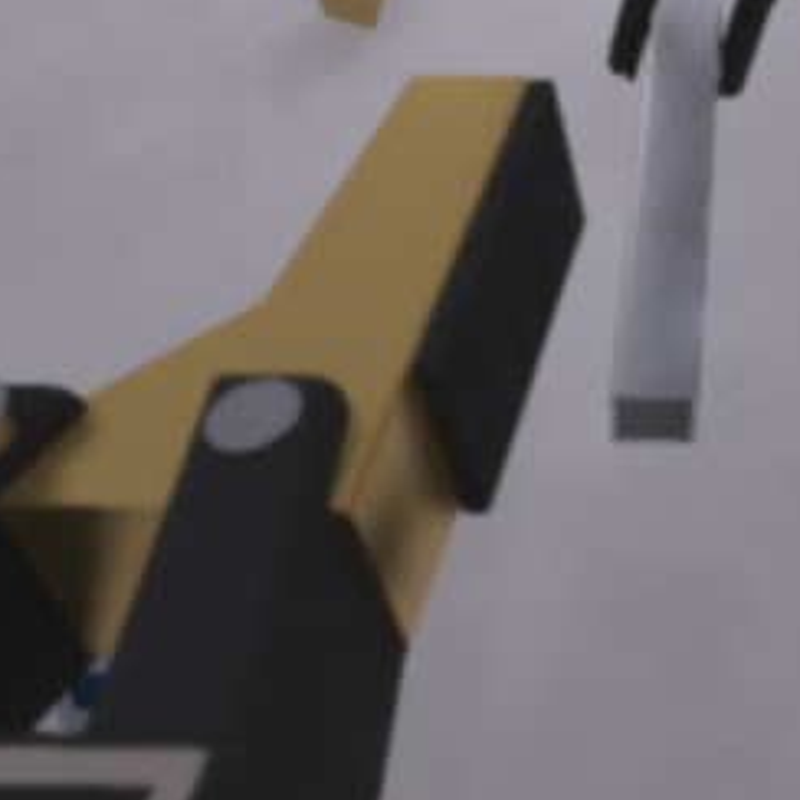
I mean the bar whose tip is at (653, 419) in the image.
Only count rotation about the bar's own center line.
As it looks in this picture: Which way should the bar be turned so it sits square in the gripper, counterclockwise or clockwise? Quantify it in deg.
Clockwise, 11.1°
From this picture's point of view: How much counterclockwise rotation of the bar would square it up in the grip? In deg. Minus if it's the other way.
-11.1
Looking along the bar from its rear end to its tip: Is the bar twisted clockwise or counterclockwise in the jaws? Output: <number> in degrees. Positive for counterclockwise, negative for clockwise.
-11.1
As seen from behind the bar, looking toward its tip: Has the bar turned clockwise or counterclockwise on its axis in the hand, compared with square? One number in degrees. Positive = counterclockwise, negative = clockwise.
-11.1
